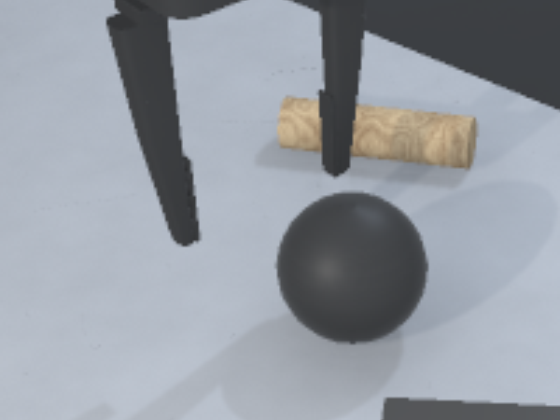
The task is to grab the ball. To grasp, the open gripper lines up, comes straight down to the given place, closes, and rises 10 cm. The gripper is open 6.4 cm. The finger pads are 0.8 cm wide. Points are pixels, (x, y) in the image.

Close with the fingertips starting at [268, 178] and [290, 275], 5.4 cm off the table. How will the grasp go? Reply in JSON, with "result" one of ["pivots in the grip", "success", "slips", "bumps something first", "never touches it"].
{"result": "never touches it"}
